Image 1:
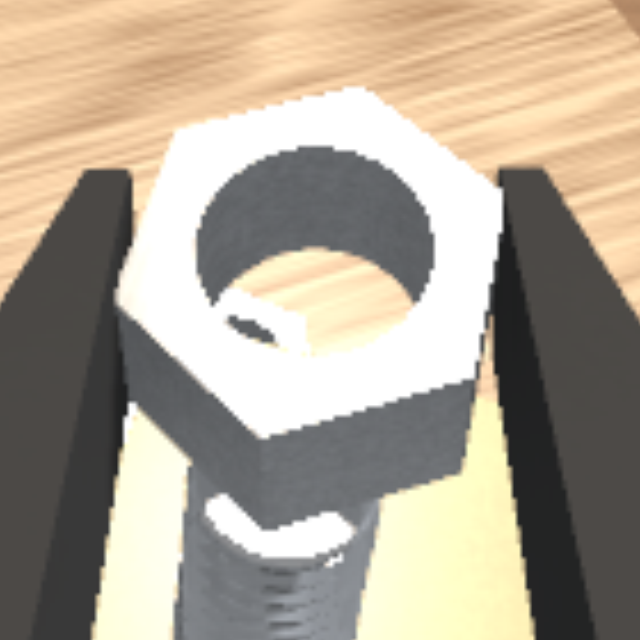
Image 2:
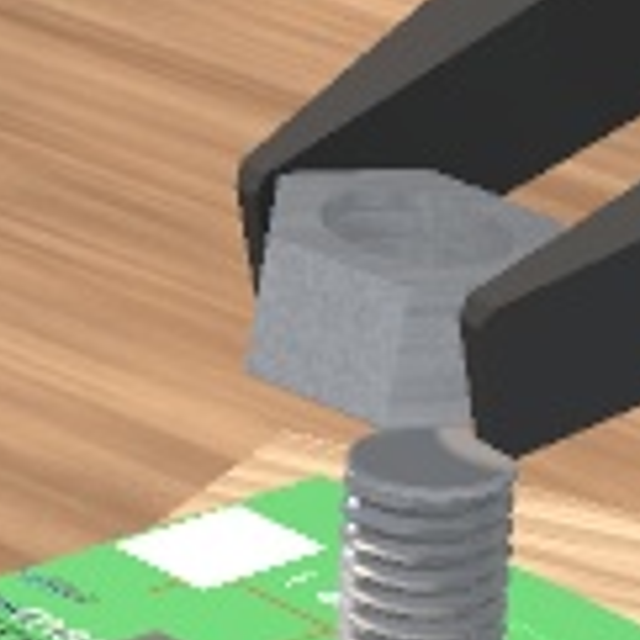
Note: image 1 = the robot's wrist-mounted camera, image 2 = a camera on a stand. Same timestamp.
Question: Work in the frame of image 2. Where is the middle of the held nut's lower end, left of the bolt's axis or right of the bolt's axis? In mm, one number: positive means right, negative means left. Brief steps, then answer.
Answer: Lower end at (391, 367), bolt at (430, 456)
Gap along the axis ≈ 5.8 mm
Pushed straight on, it lands at (385, 462)
Its miss has a component of 44.5 px left
Scale that way ≈ 17.8 px/mm
Offset = 44.5 / 17.8 = 2.5 mm
Answer: -2.5
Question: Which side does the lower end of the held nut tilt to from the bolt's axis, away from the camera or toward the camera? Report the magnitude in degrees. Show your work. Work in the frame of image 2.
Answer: If it were straight, the held nut would be seen about 68° from end-on
It's seen about 67° from end-on
Its back end leans 68 - 67 = 1° toward the camera, so its lower end points away from the camera
Answer: 1 deg away
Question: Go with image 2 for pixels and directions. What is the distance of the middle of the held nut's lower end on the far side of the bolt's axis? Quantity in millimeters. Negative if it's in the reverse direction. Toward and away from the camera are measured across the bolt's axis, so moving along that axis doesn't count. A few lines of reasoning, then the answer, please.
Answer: Image 2: lower end at (391, 367), bolt at (430, 456)
Image 1: lower end at (314, 347), bolt at (287, 466)
Let g be the gap along the axis, d the offset away from image 2's camera, and s the offset to the right in image 2
s ≈ -2.5 mm
In image 2 it looks 4.9 mm out along the axis: 0.92 g + 0.39 d = 4.9
In image 1 it looks 0.5 mm across the axis (right is positive): 0.82 d - 0.58 s = 0.5
Solving: g = 5.8 mm, d = -1.2 mm
Answer: -1.2
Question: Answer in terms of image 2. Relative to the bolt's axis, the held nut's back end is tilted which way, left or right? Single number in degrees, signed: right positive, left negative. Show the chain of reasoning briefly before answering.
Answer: Lower end at (391, 367)
10 mm back along its center line: (422, 202)
If it were straight, that would be at (400, 198)
The difference has a component of 21.8 px right
At about 18.23 px/mm, that's 21.8 / 18.23 = 1.2 mm
Its back end leans asin(1.2 / 10) = 7° that way, so its lower end points left
Answer: 7
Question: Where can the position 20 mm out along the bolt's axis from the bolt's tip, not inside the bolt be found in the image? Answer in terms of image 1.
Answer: (327, 194)
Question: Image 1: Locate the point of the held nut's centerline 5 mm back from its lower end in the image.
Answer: (315, 289)
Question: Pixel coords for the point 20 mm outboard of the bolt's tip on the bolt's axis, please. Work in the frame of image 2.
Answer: (450, 121)
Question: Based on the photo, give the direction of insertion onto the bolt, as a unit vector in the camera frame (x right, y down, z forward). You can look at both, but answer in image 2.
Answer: [0.00, 0.89, 0.45]
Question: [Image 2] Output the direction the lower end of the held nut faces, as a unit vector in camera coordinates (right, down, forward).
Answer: [-0.12, 0.87, 0.48]
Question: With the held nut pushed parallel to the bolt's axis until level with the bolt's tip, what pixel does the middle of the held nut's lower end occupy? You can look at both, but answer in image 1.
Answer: (304, 418)
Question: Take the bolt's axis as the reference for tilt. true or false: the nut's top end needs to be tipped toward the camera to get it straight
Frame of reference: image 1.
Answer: false
